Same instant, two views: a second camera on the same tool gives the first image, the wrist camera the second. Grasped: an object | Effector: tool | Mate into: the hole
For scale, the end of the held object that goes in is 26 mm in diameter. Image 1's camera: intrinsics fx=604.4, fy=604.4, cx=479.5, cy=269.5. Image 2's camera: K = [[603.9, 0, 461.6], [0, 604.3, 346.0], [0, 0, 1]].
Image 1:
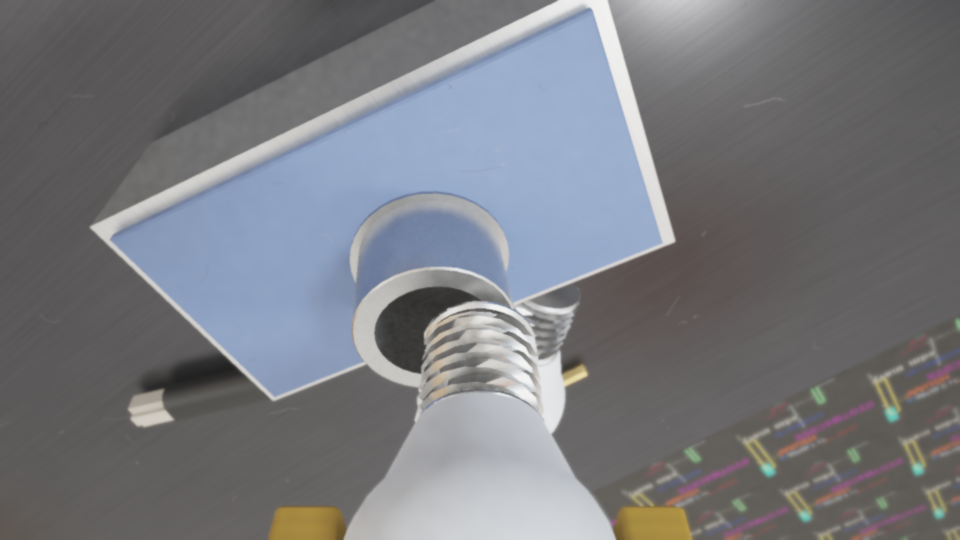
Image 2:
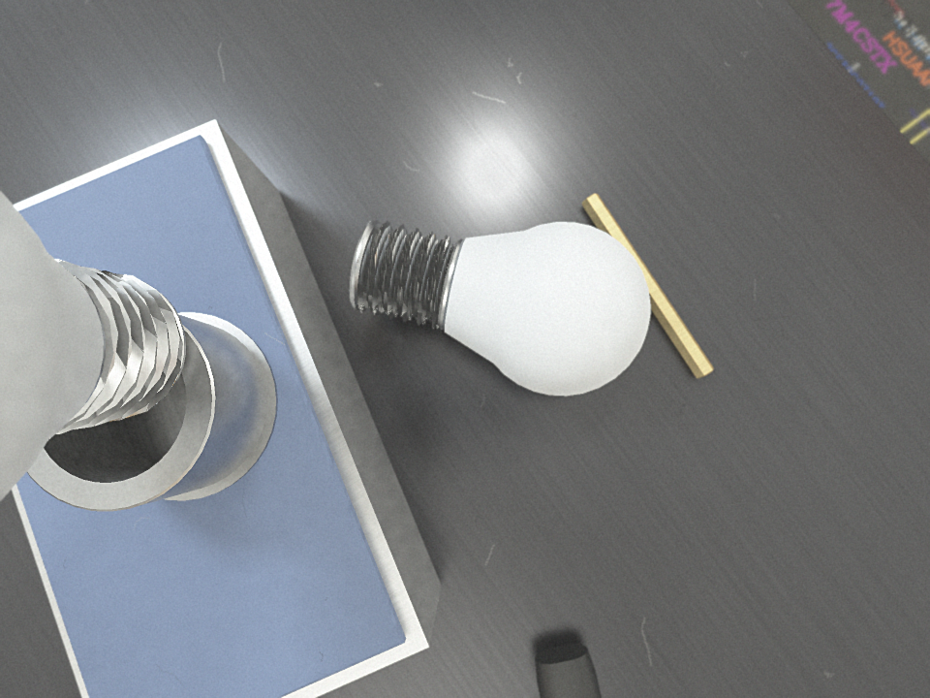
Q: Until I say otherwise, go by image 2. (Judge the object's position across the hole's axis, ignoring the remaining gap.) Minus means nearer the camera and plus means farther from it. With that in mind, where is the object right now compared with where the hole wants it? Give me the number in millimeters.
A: -0.7 mm
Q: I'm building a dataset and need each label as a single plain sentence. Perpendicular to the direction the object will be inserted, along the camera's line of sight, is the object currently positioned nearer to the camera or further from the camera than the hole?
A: It is positioned nearer to the camera.
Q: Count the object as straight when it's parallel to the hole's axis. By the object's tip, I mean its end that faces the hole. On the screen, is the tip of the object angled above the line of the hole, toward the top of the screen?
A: Yes
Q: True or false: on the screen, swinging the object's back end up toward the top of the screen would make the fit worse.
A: False
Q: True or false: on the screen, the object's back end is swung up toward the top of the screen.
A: False
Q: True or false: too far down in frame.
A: False
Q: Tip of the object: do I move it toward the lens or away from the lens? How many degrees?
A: Toward the lens, 2°
